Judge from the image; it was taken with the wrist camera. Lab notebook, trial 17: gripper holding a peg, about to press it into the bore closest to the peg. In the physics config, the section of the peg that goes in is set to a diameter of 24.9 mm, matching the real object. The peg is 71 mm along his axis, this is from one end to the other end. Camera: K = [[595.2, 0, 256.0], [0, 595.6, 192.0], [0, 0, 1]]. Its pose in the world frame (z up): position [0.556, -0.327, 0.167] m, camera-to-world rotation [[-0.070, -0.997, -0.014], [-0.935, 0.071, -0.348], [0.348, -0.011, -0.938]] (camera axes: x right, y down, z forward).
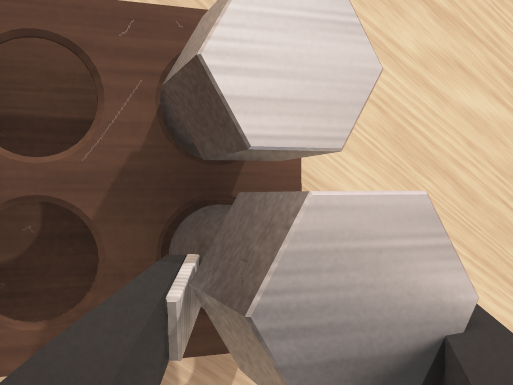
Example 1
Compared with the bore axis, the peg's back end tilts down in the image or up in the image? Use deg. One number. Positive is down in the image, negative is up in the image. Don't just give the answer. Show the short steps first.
Tip at (219, 255)
50 mm back along its center line: (305, 284)
If it were straight, that would be at (307, 282)
The difference has a component of 2.2 px down in the image
At about 6.16 px/mm, that's 2.2 / 6.16 = 0.4 mm
Its back end leans asin(0.4 / 50) = 0° that way
So: 0
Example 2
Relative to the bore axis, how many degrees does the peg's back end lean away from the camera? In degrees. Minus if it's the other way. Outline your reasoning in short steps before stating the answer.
If it were straight, the peg would be seen about 18° from end-on
It's seen about 17° from end-on
Its back end leans 18 - 17 = 1° towards the camera, so its tip points away from the camera
So: -1
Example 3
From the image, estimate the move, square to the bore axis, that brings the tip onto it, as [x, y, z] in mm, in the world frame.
[-0.1, -0.3, 0.0]
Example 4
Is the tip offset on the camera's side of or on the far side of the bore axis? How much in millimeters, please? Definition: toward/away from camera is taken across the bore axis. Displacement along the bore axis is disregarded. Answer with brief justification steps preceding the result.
Tip at (219, 255), bore at (216, 254)
Gap along the axis ≈ 3.3 mm
Pushed straight in, it lands at (215, 254)
Its miss has a component of 1.3 px towards the camera
Scale that way ≈ 3.86 px/mm
Offset = 1.3 / 3.86 = 0.3 mm
So: Camera's side, 0.3 mm
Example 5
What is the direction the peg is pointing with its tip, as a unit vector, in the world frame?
[0.00, -0.01, -1.00]
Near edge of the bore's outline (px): (164, 238)
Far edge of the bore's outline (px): (265, 269)
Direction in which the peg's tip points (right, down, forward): [-0.34, 0.01, 0.94]
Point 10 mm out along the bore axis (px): (228, 258)
